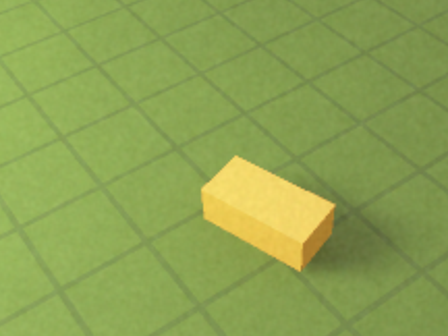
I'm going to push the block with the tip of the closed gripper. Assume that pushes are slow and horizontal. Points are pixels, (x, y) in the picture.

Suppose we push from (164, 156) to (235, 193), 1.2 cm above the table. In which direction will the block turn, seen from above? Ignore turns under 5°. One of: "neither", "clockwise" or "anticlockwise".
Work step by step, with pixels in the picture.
In the picture, it goes mostly right.
The center of mass is at (267, 211).
The push's line passes through the center of mass.
Pushing right, through the center of mass, slides it with almost no turn.
Answer: neither
